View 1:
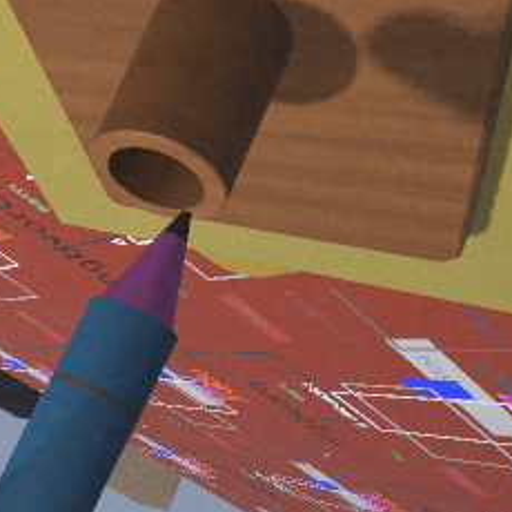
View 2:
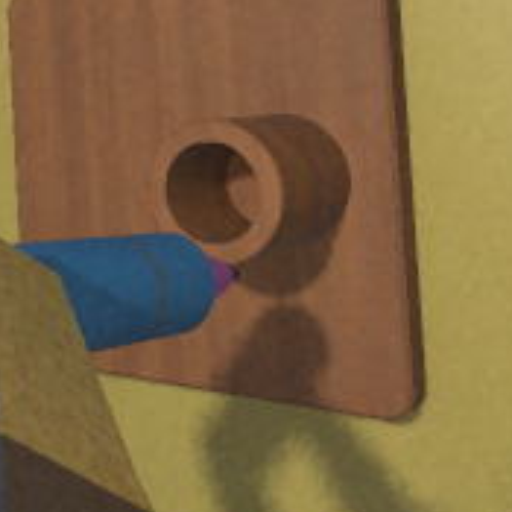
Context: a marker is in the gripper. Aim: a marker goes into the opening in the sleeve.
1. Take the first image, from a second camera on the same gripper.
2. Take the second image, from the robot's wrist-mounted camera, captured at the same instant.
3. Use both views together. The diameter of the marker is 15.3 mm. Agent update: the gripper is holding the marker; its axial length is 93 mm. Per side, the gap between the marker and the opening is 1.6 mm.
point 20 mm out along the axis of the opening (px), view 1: (111, 276)
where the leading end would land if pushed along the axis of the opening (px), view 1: (211, 157)
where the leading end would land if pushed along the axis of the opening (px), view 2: (262, 264)
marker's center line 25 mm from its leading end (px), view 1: (118, 350)

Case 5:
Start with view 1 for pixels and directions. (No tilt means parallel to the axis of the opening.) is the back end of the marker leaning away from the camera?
yes
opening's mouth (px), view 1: (155, 179)

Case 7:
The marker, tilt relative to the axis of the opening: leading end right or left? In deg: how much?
2° right

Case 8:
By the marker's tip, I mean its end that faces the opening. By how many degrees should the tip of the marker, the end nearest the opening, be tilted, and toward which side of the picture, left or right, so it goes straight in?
2° to the left
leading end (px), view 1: (187, 212)
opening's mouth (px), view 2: (210, 192)

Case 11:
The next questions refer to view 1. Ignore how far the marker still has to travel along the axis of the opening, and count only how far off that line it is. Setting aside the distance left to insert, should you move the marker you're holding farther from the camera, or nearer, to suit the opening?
Farther

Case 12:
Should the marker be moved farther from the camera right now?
Yes
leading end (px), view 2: (235, 273)
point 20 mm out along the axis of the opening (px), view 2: (153, 203)

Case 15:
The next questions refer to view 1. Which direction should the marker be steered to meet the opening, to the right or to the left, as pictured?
It should be steered to the left.

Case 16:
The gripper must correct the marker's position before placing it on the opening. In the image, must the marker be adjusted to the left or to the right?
To the left
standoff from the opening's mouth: 10 mm
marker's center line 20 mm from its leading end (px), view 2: (168, 282)
